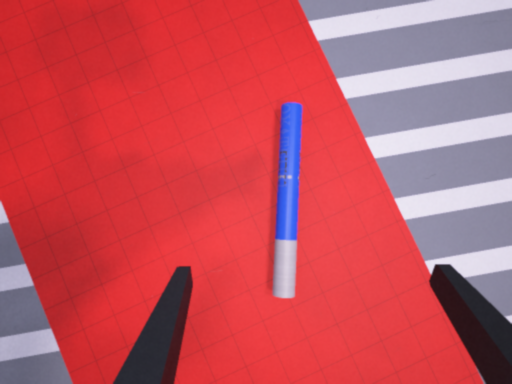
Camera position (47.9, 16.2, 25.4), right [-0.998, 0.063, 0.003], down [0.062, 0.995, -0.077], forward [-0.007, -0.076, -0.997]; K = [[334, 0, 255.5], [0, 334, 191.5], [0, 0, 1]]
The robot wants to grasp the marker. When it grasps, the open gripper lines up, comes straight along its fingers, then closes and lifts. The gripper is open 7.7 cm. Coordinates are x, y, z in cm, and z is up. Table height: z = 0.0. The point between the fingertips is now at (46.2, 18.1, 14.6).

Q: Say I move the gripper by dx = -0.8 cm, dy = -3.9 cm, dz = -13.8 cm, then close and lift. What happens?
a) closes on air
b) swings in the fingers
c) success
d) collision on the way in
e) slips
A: c

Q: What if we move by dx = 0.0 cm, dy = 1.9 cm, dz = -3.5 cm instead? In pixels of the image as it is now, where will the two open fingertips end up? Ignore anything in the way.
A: (209, 306) and (392, 304)

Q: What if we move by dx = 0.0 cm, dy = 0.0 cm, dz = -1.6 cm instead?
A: (200, 267) and (409, 265)

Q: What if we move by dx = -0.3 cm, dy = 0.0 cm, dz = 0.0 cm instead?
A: (200, 274) and (440, 271)

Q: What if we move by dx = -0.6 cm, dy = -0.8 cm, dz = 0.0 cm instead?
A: (209, 248) and (447, 246)

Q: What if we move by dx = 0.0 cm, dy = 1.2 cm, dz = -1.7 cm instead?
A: (202, 298) and (410, 296)

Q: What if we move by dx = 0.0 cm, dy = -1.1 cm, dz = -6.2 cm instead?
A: (213, 231) and (365, 230)

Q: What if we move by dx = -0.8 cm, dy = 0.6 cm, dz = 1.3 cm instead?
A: (213, 303) and (488, 301)

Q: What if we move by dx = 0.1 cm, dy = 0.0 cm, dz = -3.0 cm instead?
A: (203, 262) and (391, 261)
